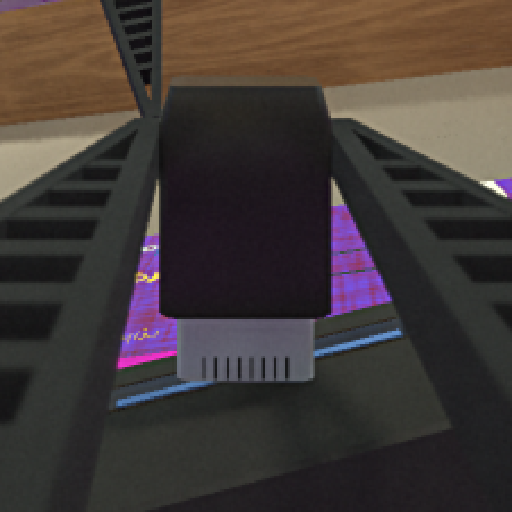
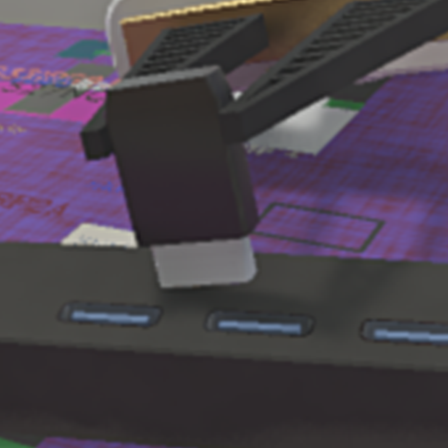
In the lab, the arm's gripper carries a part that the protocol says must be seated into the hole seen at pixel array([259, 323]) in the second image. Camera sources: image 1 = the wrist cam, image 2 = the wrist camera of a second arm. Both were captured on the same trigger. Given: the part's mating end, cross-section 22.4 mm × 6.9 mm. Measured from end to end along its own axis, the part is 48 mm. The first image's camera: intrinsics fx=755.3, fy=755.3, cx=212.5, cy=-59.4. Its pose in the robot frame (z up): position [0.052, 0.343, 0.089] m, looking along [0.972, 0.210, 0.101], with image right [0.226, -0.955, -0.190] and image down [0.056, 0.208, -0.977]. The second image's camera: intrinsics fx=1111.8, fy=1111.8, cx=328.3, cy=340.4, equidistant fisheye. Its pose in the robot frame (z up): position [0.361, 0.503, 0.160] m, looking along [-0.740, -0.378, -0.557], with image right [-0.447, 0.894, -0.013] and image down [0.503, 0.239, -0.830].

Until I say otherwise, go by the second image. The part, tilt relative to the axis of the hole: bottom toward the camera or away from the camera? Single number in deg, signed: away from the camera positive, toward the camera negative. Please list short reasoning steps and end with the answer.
If it were straight, the part would be seen about 60° from end-on
It's seen about 69° from end-on
Its back end leans 69 - 60 = 9° away from the camera, so its bottom points toward the camera
Answer: -9

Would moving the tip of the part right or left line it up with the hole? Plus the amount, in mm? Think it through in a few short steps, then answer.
Bottom at [208, 279], hole at [259, 323]
Gap along the axis ≈ 4.1 mm
Pushed straight in, it lands at [209, 294]
Its miss has a component of 47.4 px left
Scale that way ≈ 4.43 px/mm
Offset = 47.4 / 4.43 = 10.7 mm
Answer: 10.7 mm right

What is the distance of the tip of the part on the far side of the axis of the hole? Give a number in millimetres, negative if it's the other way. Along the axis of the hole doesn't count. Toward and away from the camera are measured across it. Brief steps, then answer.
The second image: bottom at [208, 279], hole at [259, 323]
The first image: bottom at [244, 369], hole at [165, 386]
Let g be the gap along the axis, d the offset away from the second image's camera, and s the offset to the right in the second image
s ≈ -10.7 mm
In the second image it looks 10.7 mm out along the axis: 0.84 g + 0.54 d + 0.01 s = 10.7
In the first image it looks -0.7 mm out along the axis: 0.92 g - 0.39 d - 0.08 s = -0.7
Solving: g = 4.1 mm, d = 13.6 mm
Answer: +13.6

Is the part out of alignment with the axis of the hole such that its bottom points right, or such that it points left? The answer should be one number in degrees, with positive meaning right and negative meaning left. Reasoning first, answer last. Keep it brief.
Bottom at [208, 279]
30 mm back along its center line: [179, 155]
If it were straight, that would be at [199, 159]
The difference has a component of 19.8 px left
At about 4.59 px/mm, that's 19.8 / 4.59 = 4.3 mm
Its back end leans asin(4.3 / 30) = 8° that way, so its bottom points right
Answer: +8

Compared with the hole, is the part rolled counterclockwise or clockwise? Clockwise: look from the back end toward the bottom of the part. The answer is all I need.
clockwise
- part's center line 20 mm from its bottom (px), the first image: [244, 249]
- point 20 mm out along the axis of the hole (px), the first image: [145, 270]
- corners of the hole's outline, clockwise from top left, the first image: [102, 392], [226, 361], [231, 379], [99, 413]
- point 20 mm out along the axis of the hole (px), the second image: [254, 243]
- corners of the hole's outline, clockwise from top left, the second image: [212, 310], [313, 317], [308, 335], [204, 329]
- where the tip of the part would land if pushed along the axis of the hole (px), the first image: [249, 395]

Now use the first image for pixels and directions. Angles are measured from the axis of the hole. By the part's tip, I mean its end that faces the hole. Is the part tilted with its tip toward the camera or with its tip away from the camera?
It's tilted 7° with its tip away from the camera.

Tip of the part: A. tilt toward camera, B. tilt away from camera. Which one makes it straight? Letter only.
A
